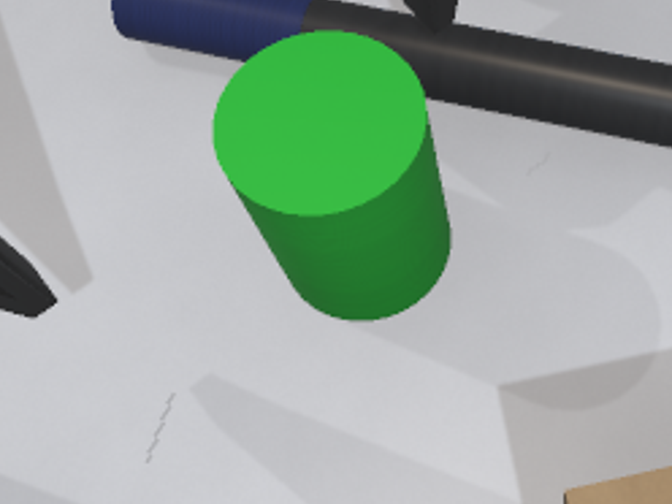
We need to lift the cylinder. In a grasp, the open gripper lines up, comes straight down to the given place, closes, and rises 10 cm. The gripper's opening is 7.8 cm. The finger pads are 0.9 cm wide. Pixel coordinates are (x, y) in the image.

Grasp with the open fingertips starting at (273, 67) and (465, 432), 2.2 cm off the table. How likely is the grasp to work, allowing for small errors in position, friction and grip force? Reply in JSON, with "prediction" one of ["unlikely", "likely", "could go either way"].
{"prediction": "likely"}
